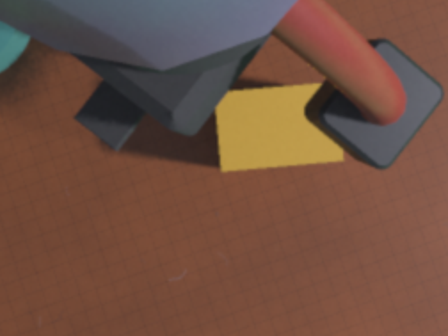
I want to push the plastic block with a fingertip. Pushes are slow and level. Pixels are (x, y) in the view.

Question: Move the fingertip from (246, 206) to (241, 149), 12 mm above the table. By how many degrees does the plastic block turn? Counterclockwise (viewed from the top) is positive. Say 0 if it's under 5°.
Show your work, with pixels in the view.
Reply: In the view, it goes mostly up.
The center of mass is at (275, 128).
The push's line passes left of the center of mass.
Pushing up, left of the center of mass, turns it clockwise.
Answer: -25
